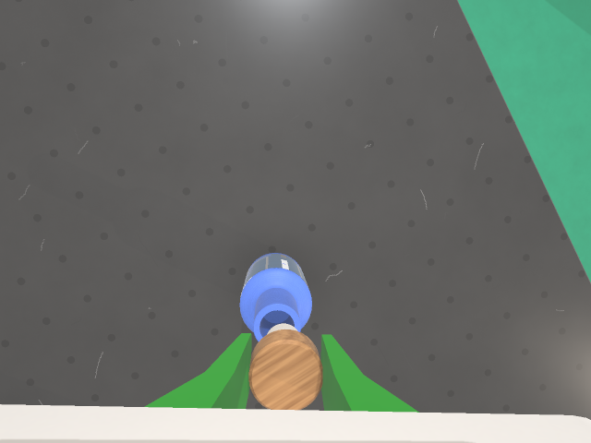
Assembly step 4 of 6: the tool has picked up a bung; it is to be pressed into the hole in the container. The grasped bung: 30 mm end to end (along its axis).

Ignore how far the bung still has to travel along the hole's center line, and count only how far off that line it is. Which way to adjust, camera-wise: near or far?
Far.

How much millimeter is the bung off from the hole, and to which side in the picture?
2.4 mm to the right

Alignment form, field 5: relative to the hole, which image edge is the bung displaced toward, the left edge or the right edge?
Right edge
